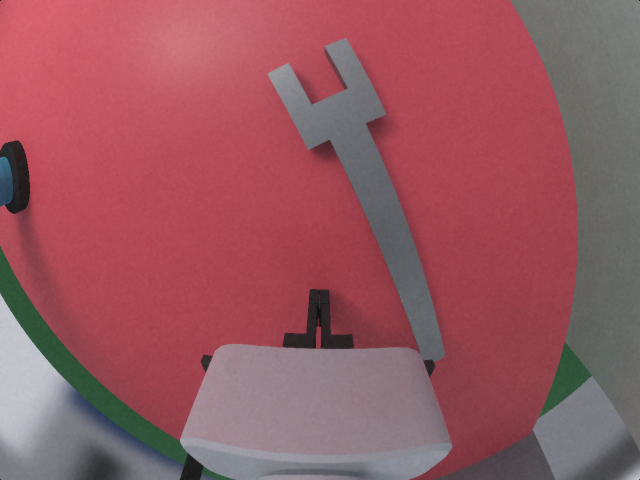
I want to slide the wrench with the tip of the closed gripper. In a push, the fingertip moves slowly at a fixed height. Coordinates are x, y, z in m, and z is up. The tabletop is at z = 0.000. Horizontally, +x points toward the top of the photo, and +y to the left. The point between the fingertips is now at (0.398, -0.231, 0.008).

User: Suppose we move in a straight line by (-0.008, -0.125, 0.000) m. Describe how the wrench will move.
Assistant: It slides, and turns counterclockwise by about 25° (seen from above).
